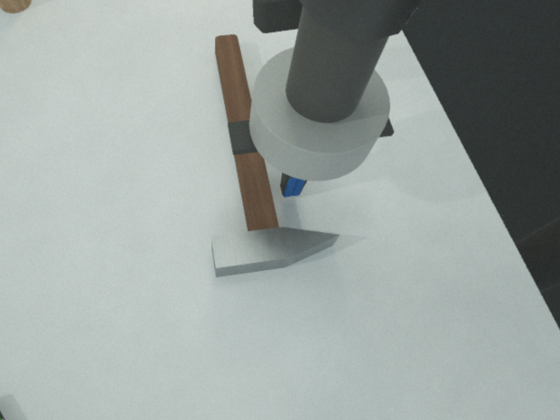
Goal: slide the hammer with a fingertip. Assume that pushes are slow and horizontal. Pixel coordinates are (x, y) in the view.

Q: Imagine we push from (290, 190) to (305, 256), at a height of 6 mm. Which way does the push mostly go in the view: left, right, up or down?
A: down

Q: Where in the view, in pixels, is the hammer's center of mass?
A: (260, 233)

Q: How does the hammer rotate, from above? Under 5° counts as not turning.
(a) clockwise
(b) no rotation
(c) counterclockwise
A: a
